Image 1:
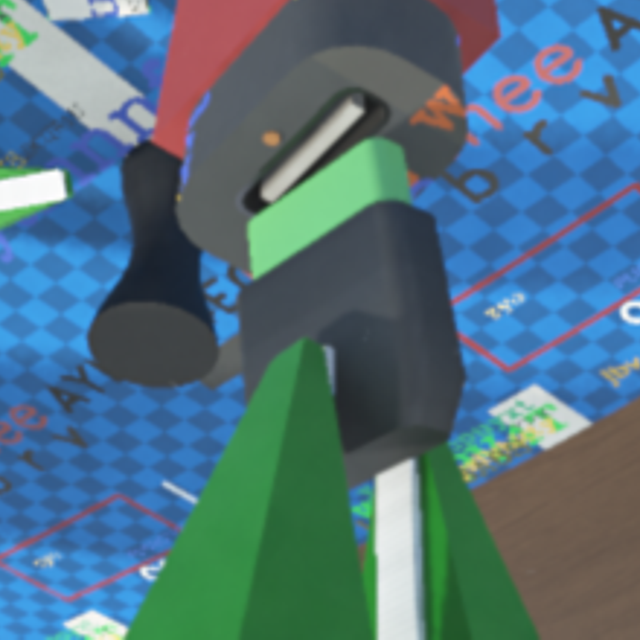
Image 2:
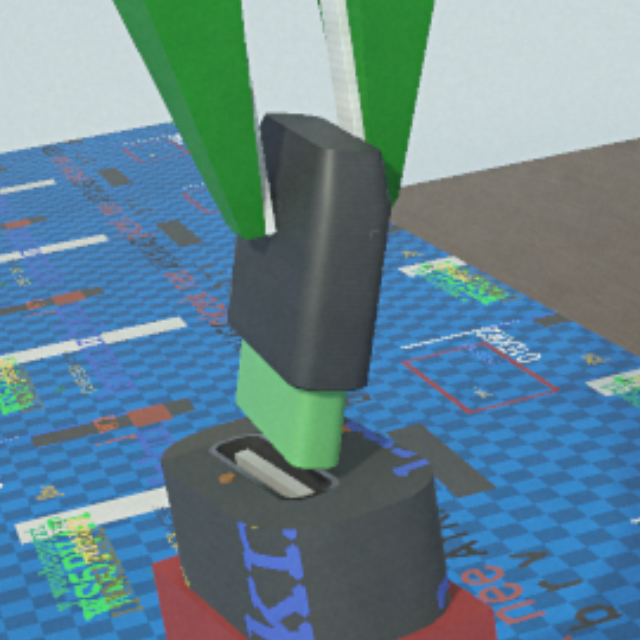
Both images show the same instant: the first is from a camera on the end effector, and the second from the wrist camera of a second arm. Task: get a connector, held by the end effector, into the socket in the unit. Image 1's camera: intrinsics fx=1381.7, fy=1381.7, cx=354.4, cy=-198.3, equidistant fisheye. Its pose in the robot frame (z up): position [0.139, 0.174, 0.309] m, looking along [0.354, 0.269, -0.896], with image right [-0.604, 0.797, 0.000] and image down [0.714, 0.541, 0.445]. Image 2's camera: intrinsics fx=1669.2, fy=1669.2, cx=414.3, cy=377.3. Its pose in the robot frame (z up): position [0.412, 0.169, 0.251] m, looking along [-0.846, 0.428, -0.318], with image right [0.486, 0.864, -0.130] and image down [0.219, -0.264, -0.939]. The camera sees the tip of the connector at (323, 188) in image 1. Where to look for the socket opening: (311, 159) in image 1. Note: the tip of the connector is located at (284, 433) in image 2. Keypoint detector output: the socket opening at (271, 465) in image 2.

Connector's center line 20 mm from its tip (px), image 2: (303, 275)
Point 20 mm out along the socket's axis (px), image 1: (306, 274)

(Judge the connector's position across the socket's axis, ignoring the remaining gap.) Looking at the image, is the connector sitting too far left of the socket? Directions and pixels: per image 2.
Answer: No

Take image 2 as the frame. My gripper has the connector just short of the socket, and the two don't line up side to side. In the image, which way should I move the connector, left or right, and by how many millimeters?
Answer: Left, 2.2 mm
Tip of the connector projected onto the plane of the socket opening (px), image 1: (323, 168)
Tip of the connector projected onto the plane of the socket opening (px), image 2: (289, 461)
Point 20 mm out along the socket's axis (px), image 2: (245, 309)
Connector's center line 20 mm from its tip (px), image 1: (342, 330)

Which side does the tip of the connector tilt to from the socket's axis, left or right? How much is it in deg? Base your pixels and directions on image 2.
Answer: Left, 15°

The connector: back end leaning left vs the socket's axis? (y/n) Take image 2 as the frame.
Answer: No

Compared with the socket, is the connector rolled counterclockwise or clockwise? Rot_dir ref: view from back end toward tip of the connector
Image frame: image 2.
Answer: Clockwise

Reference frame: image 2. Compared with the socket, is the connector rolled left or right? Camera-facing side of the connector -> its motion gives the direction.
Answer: Left
